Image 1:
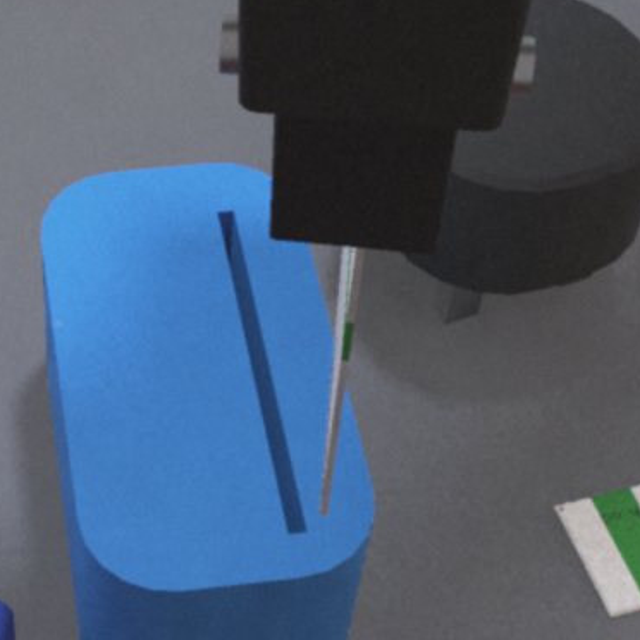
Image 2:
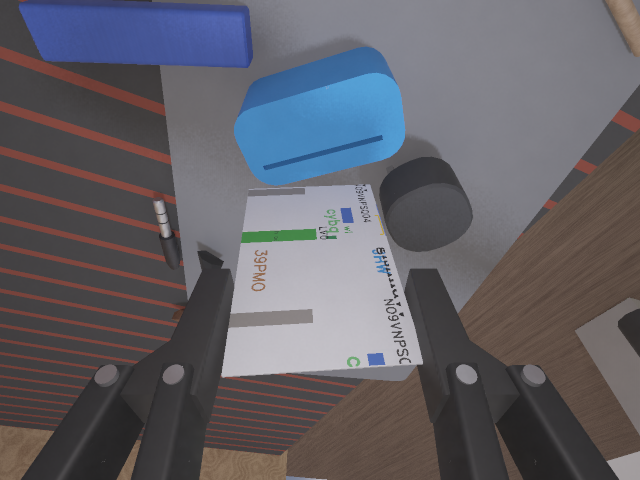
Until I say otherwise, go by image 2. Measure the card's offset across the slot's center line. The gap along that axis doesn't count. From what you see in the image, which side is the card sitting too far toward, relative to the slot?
The left
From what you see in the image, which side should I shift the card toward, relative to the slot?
The right
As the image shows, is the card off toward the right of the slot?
No
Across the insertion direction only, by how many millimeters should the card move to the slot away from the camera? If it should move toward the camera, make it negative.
-10 mm
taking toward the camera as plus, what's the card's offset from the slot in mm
-10 mm
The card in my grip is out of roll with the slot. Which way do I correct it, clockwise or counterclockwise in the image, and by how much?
Counterclockwise, by 15.9°.
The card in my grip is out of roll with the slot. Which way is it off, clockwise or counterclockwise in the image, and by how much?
Clockwise, by 15.9°.
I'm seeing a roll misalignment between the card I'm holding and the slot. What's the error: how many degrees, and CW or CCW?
15.9° CW
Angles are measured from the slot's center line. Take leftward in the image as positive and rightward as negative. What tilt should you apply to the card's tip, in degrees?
-3.3°
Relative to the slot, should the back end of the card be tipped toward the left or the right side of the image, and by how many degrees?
Toward the left side, 3.3 degrees
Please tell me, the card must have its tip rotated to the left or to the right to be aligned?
To the right.
